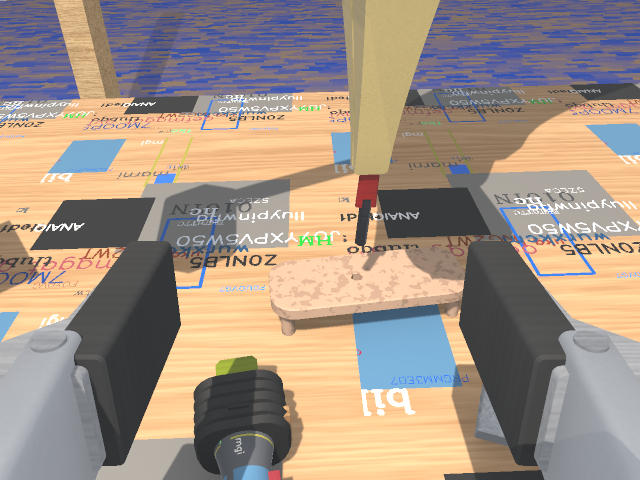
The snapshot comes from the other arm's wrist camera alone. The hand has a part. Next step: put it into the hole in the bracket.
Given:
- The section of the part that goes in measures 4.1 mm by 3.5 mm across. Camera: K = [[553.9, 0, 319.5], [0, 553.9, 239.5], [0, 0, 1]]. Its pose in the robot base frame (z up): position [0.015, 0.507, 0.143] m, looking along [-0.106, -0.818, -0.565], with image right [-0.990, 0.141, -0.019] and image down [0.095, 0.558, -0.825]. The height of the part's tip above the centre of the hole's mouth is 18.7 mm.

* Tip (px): (360, 243)
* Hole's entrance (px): (356, 276)
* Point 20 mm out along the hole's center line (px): (358, 231)
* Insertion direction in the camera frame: [0.02, 0.82, 0.57]
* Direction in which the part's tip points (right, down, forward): [-0.07, 0.84, 0.54]
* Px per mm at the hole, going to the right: 2.7
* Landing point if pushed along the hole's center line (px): (359, 285)
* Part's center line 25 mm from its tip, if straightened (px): (362, 178)
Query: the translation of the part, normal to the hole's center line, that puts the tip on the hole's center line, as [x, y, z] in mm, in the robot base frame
[-0.2, -5.2, 0.0]
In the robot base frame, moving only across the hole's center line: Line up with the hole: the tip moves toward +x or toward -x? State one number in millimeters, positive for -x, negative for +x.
0.2
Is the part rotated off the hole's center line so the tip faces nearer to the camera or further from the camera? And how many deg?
Nearer, 1.9°
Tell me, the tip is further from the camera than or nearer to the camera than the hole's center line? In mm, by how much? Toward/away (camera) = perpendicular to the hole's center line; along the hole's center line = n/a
Nearer, 5.1 mm
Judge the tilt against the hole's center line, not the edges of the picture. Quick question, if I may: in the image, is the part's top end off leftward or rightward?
It is off 5.1° rightward.
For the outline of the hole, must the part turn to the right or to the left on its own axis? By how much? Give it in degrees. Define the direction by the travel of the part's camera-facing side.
Unclear from this view: somewhere between 10.0° left and 25.0° right. A closer look or another angle would help.
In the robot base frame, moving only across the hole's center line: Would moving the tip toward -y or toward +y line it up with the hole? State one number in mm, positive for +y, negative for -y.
-5.2
